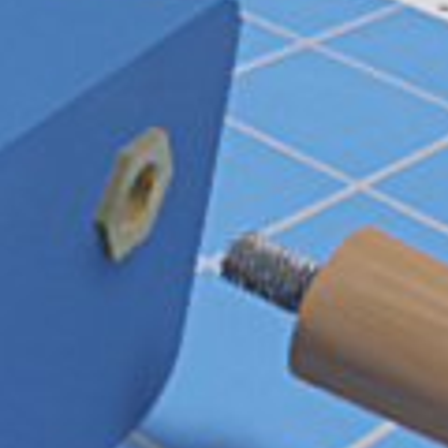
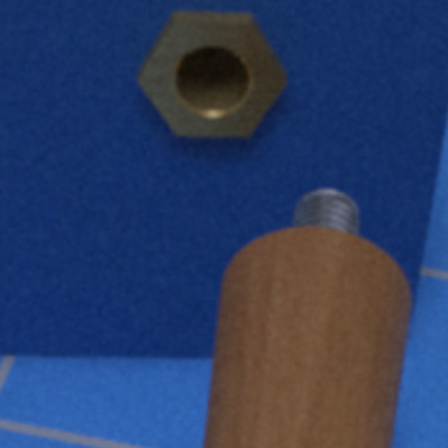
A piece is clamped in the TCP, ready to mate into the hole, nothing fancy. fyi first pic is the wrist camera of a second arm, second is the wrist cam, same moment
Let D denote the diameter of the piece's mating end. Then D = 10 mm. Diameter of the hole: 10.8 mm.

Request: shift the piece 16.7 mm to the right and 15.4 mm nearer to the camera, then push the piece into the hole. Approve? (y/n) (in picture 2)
No. That move goes the wrong way. Tilt the piece's back end 7° to the right, pivoting on its leading end. Move the piece 16.7 mm to the left and 15.4 mm nearer to the camera. Then slide it straight in.
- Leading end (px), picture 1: (235, 254)
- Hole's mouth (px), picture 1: (140, 196)
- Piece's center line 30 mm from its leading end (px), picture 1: (399, 333)
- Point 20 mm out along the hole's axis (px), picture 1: (258, 243)
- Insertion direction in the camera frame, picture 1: [-0.81, -0.34, 0.47]
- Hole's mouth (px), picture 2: (212, 82)
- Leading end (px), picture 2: (327, 213)
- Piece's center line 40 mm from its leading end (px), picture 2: (300, 416)
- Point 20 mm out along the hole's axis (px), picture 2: (209, 173)
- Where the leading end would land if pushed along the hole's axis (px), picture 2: (324, 166)
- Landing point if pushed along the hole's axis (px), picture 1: (177, 230)
